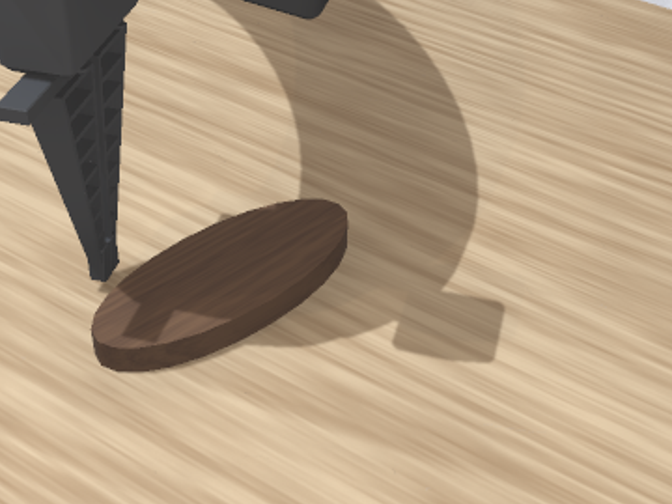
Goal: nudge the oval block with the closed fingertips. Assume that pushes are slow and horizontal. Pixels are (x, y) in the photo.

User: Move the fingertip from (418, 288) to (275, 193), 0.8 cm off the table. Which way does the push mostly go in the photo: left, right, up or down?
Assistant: left

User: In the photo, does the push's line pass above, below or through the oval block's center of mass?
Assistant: Above it

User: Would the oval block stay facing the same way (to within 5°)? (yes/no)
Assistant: no
